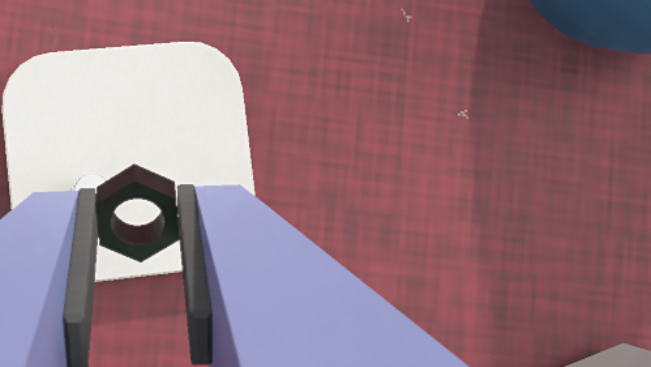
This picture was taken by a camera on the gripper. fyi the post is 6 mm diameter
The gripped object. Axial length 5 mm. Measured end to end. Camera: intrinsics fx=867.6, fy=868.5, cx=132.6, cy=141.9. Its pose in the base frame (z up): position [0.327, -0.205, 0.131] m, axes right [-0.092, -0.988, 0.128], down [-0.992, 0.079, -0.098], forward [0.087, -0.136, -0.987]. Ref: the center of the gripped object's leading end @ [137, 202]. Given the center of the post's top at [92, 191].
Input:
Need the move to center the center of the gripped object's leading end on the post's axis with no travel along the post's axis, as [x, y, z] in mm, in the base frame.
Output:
[2.9, 3.0, 0.0]
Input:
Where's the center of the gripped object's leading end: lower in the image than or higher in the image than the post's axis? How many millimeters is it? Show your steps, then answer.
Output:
Leading end at [137, 202], post at [92, 191]
Gap along the axis ≈ 29.2 mm
Pushed straight on, it lands at [112, 208]
Its miss has a component of 16.6 px toward the bottom of the picture
Scale that way ≈ 6.37 px/mm
Offset = 16.6 / 6.37 = 2.6 mm
Final answer: Lower, 2.6 mm
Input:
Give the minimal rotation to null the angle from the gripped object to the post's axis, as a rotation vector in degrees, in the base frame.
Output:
[9, 28, 0]
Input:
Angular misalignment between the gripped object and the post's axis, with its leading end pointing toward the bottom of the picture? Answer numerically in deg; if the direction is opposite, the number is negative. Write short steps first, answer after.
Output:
Leading end at [137, 202]
10 mm back along its center line: [137, 243]
If it were straight, that would be at [149, 200]
The difference has a component of 43.2 px toward the bottom of the picture
At about 8.87 px/mm, that's 43.2 / 8.87 = 4.9 mm
Its tail end leans asin(4.9 / 10) = 29° that way, so its leading end points toward the top of the picture
Final answer: -29
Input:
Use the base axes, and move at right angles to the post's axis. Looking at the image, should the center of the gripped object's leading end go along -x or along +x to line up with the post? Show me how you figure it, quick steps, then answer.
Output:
Move right ≈ -3.3 mm, along [-0.09, -1.00, 0.00]
Move toward the bottom of the picture ≈ -2.6 mm, along [-1.00, 0.09, 0.00]
x: -3.3 × -0.09 + -2.6 × -1.0 = 2.9 mm
Final answer: +x
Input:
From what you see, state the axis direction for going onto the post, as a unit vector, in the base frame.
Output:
[0.00, 0.00, -1.00]
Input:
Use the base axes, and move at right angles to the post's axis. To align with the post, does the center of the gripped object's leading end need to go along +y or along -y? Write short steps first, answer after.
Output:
Move right ≈ -3.3 mm, along [-0.09, -1.00, 0.00]
Move toward the bottom of the picture ≈ -2.6 mm, along [-1.00, 0.09, 0.00]
y: -3.3 × -1.0 + -2.6 × 0.09 = 3.1 mm
Final answer: +y
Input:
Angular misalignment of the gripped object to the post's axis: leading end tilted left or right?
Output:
Right
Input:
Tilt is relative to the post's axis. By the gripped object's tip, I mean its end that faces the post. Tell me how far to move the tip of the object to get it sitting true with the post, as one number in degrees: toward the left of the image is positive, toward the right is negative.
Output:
6°
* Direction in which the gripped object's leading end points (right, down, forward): [0.00, -0.40, 0.92]
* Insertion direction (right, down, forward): [-0.13, 0.10, 0.99]
